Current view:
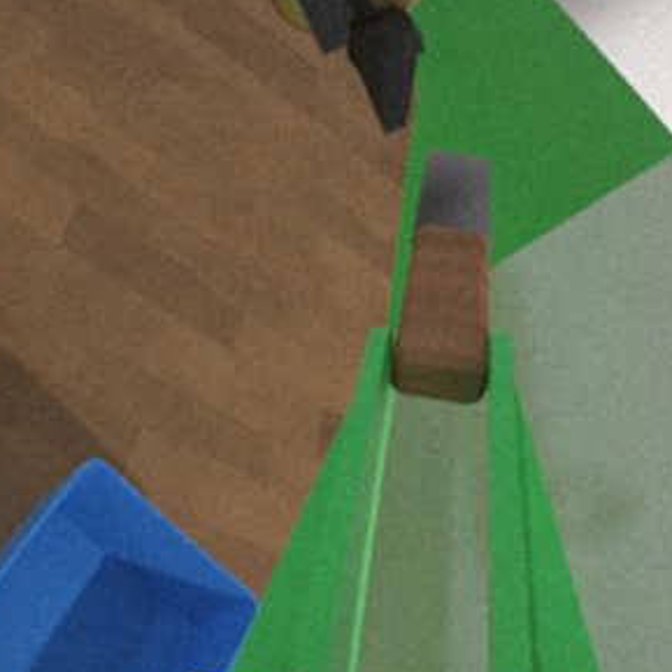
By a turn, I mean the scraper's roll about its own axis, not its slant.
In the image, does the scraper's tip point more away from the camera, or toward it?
Away
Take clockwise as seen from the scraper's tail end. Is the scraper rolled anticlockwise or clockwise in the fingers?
Clockwise
